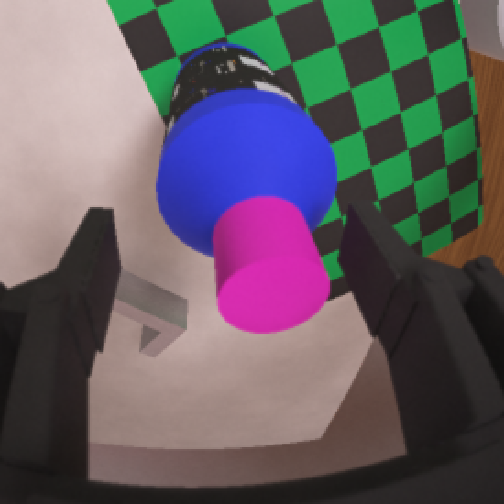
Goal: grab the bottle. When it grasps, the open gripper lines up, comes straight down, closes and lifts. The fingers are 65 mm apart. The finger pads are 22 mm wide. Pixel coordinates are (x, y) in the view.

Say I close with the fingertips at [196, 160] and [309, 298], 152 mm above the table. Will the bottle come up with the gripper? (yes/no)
yes
